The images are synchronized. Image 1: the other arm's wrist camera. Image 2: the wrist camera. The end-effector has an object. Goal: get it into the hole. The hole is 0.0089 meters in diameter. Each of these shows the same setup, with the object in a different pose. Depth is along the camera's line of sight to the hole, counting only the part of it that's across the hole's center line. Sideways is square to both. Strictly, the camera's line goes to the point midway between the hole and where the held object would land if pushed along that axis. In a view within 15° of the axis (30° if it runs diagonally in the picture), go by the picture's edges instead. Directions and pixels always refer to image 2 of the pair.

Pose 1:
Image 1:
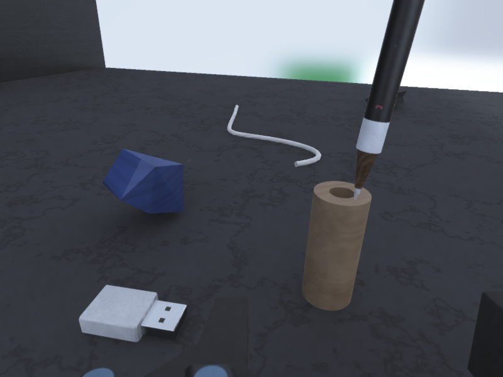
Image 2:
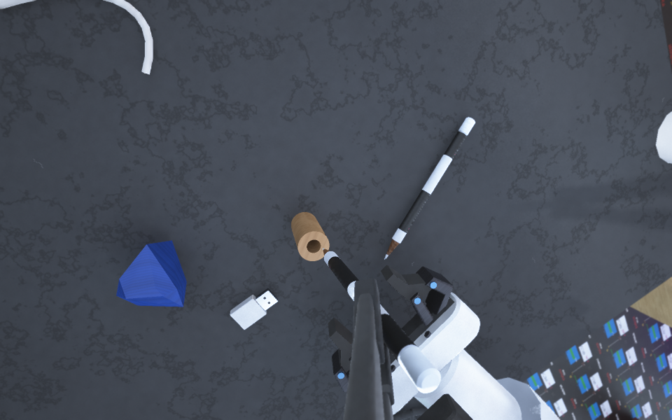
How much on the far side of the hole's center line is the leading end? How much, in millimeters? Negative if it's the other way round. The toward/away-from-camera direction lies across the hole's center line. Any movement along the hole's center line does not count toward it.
+4
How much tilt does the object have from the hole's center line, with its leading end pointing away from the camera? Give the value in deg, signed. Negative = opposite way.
+2.5
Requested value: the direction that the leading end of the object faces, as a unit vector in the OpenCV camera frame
[-0.29, -0.18, 0.94]

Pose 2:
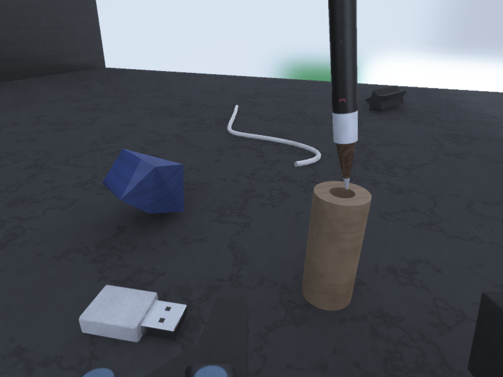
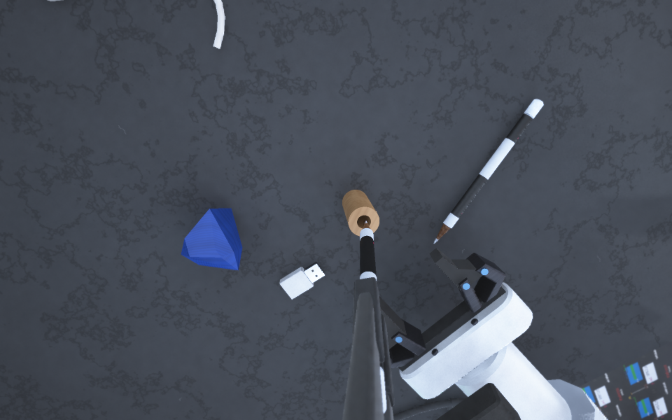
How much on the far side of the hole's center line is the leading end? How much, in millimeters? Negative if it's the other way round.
0
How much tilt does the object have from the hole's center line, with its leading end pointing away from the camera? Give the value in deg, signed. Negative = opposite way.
-1.7
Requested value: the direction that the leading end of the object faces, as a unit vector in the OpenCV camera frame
[0.04, -0.38, 0.92]

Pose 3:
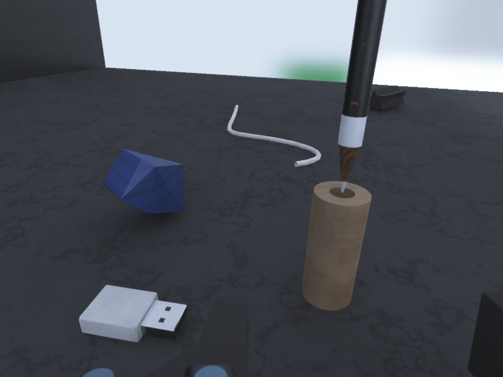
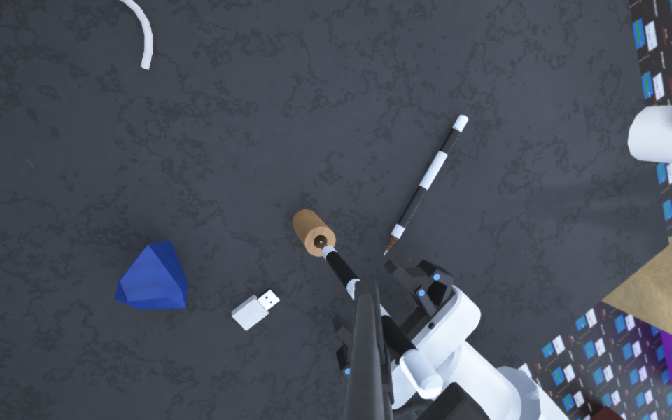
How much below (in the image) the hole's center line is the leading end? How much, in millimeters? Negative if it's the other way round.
0
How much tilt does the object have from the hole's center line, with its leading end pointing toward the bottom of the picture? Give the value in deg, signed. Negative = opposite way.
-0.1
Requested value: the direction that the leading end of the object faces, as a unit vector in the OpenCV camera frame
[-0.31, -0.23, 0.92]

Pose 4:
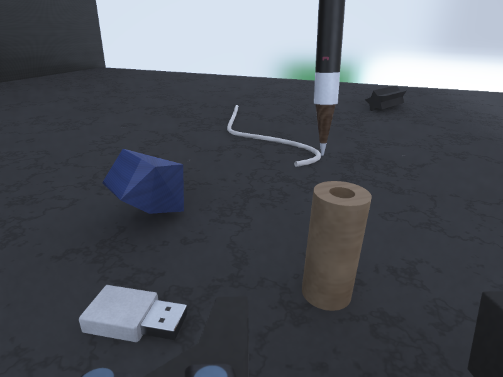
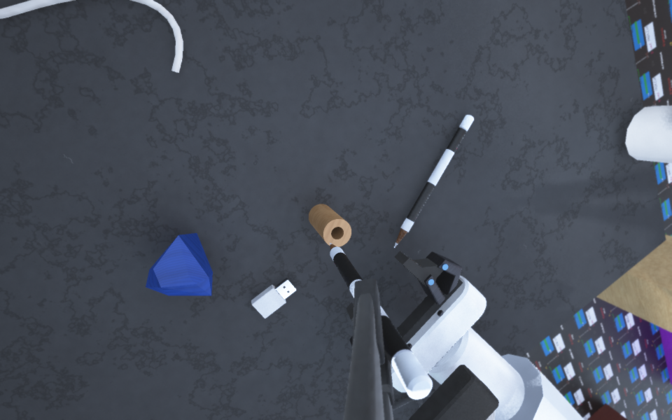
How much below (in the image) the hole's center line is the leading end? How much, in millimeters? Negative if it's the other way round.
+2
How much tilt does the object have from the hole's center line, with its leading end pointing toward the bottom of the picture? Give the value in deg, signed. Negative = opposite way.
+0.9
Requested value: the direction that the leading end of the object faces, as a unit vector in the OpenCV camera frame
[-0.24, -0.22, 0.95]

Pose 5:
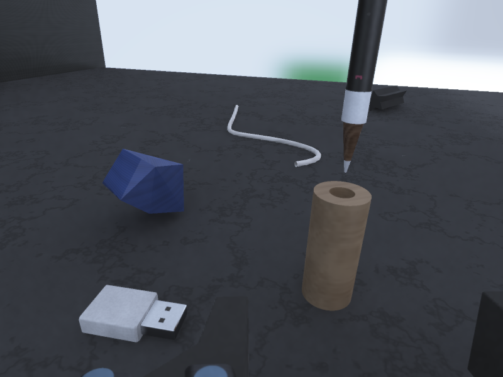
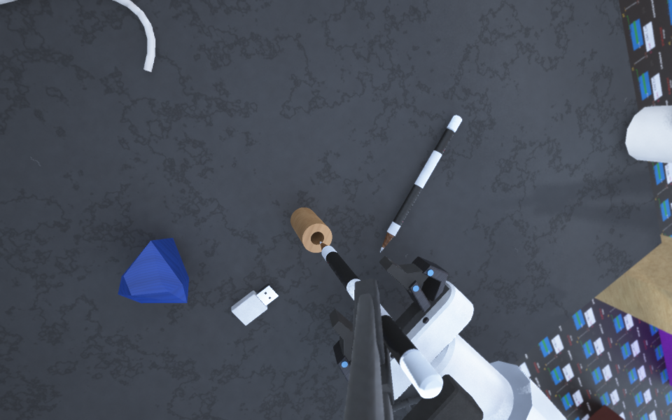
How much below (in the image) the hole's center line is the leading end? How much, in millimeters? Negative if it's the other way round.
0
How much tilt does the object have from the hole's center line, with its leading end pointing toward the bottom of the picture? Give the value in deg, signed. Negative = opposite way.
0.0
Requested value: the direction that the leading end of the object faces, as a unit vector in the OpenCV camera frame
[-0.31, -0.23, 0.92]

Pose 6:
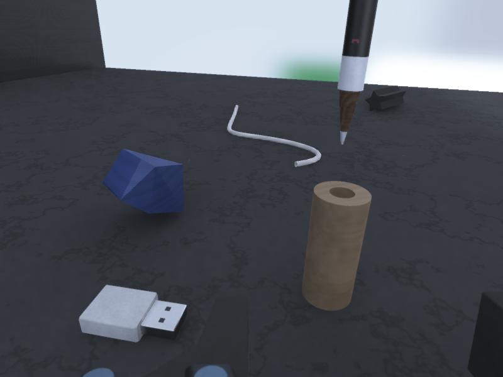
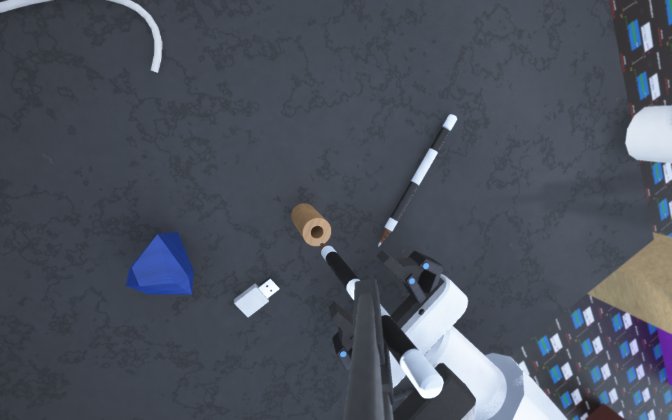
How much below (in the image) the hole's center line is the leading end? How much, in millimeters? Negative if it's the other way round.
+1
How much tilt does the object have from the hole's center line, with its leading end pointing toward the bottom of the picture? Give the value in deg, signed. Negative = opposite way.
0.0
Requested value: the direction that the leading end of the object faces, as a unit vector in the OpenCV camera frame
[-0.32, -0.23, 0.92]
